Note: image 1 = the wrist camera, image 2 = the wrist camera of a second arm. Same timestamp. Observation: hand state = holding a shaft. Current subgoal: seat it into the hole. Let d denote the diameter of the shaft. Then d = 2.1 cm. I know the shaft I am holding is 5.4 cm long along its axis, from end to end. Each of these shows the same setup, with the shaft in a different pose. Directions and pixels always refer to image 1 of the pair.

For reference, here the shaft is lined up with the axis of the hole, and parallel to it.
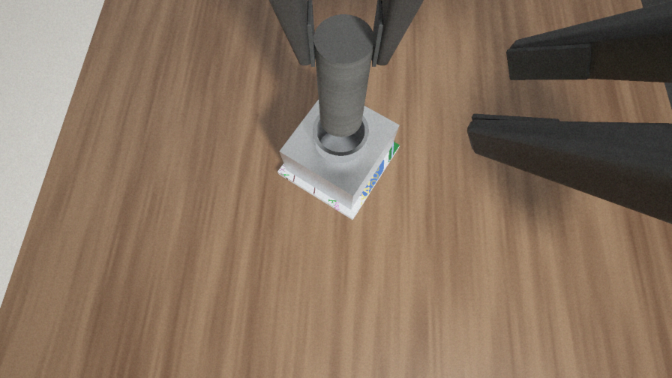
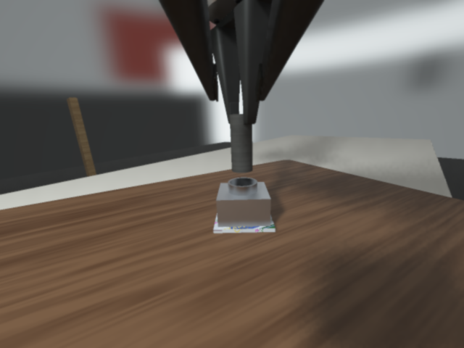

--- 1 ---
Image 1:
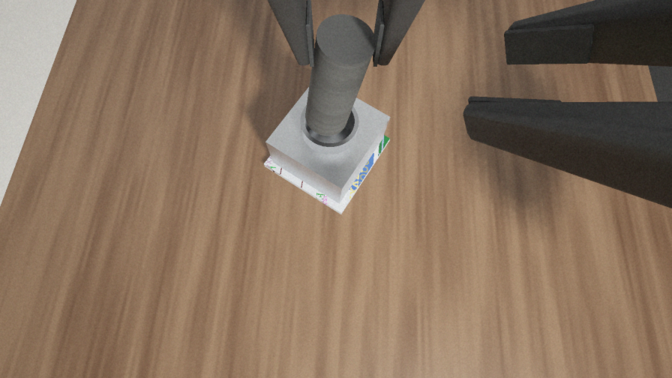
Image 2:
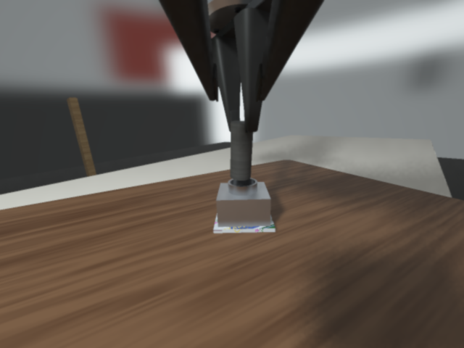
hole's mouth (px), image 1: (329, 120)
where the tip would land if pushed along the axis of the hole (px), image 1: (326, 122)
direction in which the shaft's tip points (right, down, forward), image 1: [-0.15, 0.29, 0.94]

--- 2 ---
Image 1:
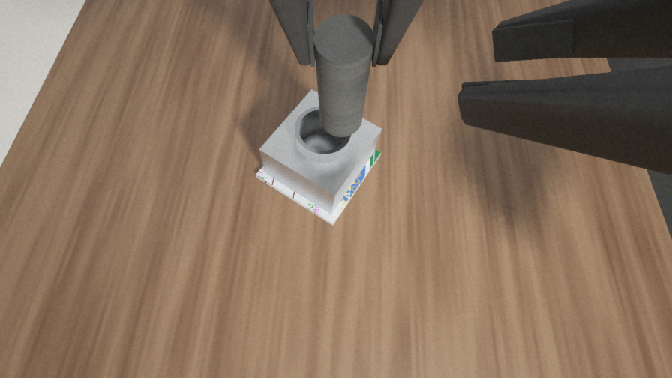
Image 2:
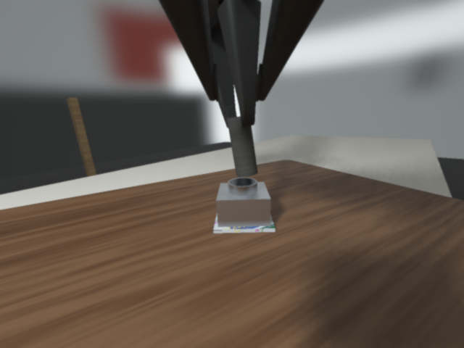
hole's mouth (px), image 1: (323, 129)
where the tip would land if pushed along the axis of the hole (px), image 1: (339, 130)
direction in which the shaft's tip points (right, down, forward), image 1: [0.00, 0.30, 0.95]

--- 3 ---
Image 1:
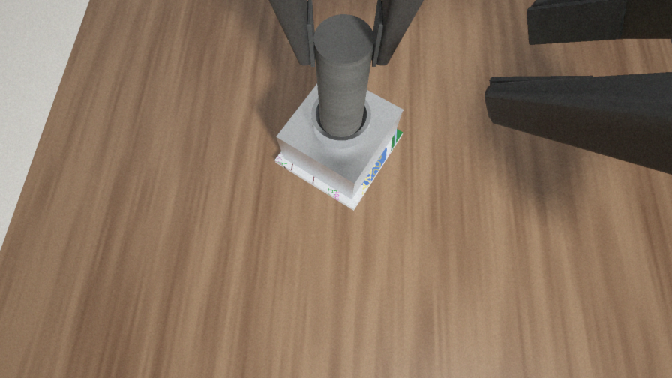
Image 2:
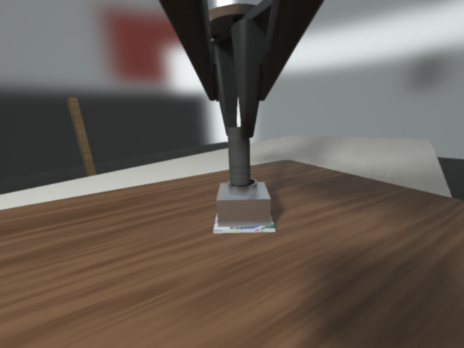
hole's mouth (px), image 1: (341, 113)
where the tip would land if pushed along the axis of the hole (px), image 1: (341, 118)
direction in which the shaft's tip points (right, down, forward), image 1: [0.00, 0.30, 0.95]
